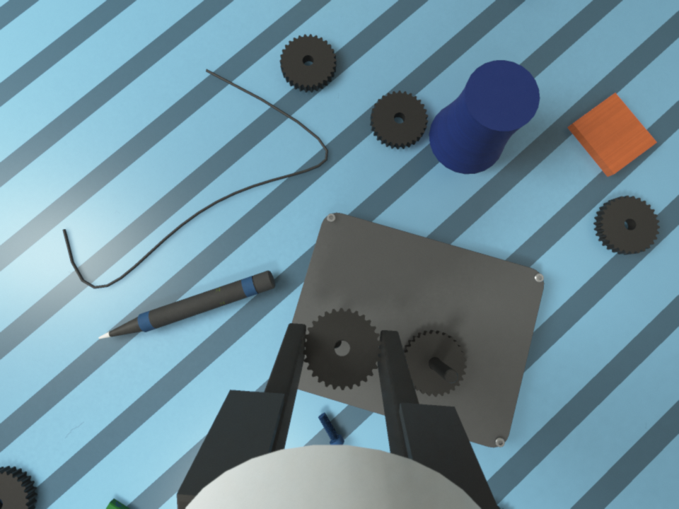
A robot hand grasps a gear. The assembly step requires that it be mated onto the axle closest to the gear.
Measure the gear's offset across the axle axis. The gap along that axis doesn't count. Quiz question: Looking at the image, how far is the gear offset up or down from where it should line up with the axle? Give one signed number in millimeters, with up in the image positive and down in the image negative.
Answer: -2.8 mm
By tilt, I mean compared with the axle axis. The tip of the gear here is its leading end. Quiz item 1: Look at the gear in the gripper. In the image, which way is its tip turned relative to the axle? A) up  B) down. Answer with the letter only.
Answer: B
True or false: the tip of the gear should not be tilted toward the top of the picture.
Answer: False
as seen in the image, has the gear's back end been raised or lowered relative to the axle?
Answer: it's been raised.
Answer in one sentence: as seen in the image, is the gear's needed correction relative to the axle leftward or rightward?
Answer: Its needed correction is leftward.
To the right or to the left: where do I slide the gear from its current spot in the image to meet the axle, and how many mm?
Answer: To the left, 4.1 mm
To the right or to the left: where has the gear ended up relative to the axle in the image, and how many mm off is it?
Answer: To the right, 4.1 mm
